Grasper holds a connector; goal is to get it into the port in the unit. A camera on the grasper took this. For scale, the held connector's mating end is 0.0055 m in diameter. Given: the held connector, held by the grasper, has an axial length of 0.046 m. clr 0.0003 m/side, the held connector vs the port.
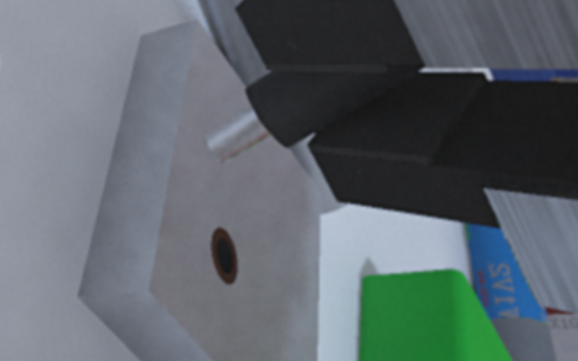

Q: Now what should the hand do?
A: Swing the connector's back end 20° down in the image and 6° closer to the camera, pivoting on its tip. Move the connector 17.3 mm down in the image and 9.2 mm farther from the camera. Then slide it straight in.
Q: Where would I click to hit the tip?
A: [211, 151]
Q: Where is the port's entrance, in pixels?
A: [224, 255]
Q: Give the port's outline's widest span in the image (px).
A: 37
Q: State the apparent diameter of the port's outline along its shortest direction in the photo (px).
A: 15
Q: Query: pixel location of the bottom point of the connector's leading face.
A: [218, 161]
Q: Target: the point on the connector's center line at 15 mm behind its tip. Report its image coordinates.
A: [288, 104]
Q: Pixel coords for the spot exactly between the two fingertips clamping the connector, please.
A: [316, 71]
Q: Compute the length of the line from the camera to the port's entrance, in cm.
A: 15.9 cm
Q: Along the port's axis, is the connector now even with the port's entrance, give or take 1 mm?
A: No
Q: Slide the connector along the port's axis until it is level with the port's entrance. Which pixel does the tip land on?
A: [179, 157]
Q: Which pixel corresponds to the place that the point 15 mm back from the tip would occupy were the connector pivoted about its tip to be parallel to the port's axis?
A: [298, 134]
